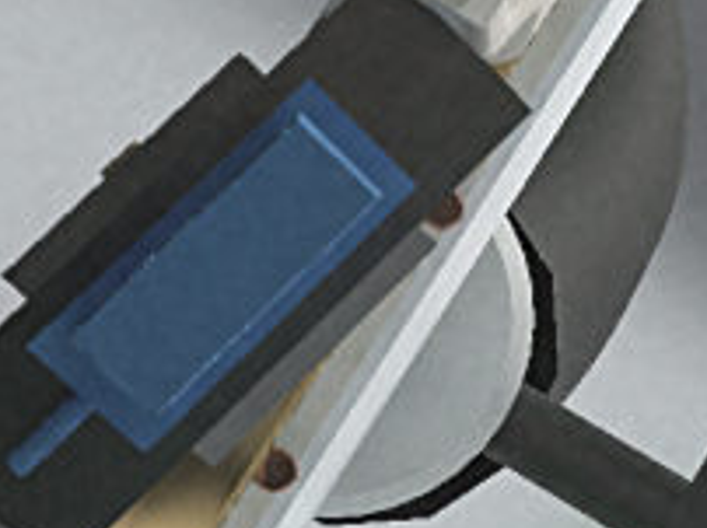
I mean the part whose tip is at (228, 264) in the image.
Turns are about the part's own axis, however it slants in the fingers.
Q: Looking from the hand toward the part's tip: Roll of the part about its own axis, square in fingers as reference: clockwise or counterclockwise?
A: Counterclockwise
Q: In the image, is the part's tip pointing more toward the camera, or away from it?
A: Toward
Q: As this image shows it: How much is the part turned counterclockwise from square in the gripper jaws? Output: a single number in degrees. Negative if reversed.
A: -13
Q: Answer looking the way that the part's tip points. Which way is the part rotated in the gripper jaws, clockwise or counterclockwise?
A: Counterclockwise
